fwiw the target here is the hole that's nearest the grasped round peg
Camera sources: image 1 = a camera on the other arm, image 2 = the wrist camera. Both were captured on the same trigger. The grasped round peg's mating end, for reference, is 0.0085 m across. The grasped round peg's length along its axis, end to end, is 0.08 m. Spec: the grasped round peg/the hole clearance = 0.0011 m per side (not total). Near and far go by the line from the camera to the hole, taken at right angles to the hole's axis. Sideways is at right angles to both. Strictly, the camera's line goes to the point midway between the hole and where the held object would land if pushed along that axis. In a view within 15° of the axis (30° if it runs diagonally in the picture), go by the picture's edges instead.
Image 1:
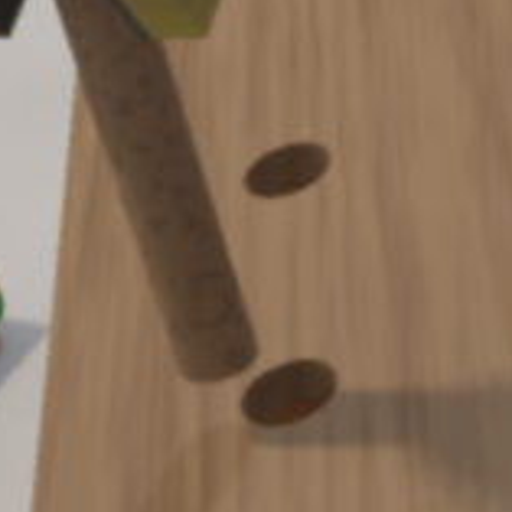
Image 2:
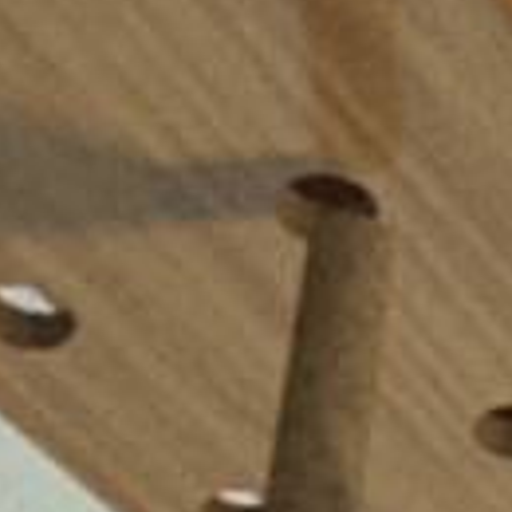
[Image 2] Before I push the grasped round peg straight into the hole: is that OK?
No. Tilt the grasped round peg's tail end 5.8° toward the viewer, pivoting on its tip. Shift the grasped round peg 2.9 mm to the left and 4.3 mm away from the viewer. Then slide it straight in.
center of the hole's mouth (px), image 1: (289, 392)
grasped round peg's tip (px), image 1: (218, 358)
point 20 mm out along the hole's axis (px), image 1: (224, 242)
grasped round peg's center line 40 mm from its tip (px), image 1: (105, 10)
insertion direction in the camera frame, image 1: [0.23, 0.73, 0.65]
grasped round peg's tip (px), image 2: (352, 240)
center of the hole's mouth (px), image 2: (326, 210)
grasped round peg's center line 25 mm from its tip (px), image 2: (318, 462)
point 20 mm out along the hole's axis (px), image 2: (304, 362)
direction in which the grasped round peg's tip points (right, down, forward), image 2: [0.04, -0.76, 0.64]
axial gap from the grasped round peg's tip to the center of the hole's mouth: 7.7 mm
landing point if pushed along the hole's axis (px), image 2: (359, 184)
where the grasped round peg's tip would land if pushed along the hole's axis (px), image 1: (243, 414)

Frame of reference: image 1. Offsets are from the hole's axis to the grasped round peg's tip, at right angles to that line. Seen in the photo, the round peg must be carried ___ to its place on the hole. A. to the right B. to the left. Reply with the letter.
A

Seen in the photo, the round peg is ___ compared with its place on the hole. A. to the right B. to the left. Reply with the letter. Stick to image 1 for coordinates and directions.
B
